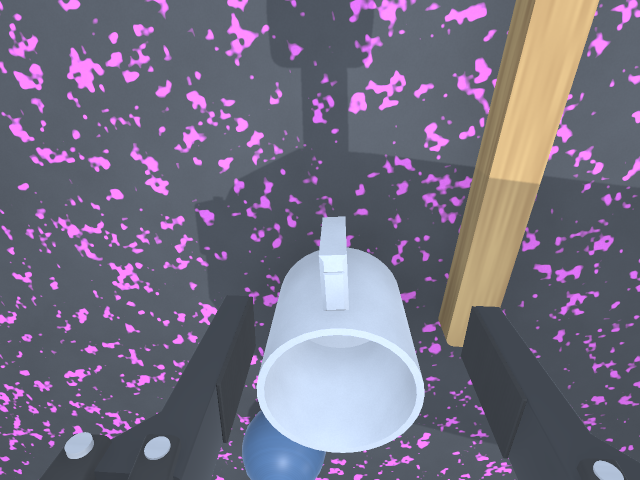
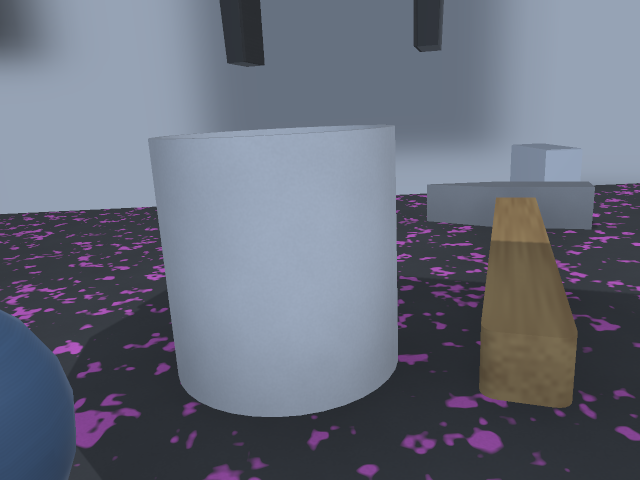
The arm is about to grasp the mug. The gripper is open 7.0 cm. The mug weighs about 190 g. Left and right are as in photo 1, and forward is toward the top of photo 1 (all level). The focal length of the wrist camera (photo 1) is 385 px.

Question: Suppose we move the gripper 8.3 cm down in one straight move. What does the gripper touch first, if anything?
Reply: Nothing

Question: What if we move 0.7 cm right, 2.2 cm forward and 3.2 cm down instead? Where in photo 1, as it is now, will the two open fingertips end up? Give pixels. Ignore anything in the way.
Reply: (286, 224) and (469, 231)

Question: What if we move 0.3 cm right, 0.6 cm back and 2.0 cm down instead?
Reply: (273, 303) and (455, 311)

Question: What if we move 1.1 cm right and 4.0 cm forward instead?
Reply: (282, 210) and (527, 218)

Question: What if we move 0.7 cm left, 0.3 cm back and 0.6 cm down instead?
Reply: (238, 318) and (437, 327)
